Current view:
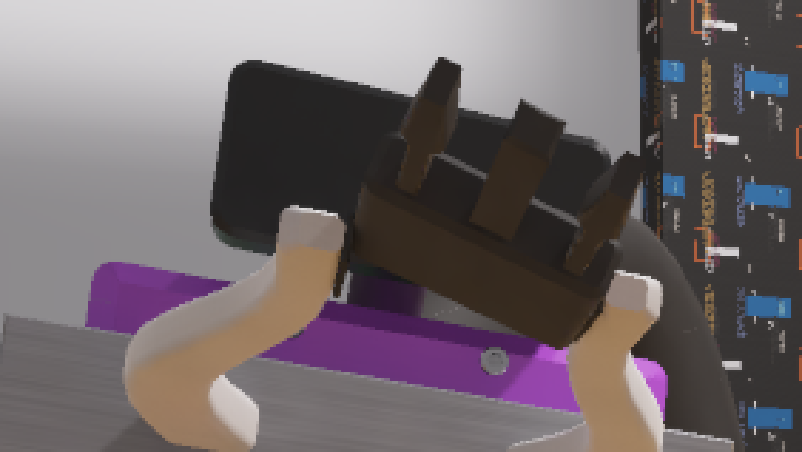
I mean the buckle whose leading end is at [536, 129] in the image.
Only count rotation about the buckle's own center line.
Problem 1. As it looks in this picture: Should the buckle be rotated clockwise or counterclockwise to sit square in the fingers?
Counterclockwise
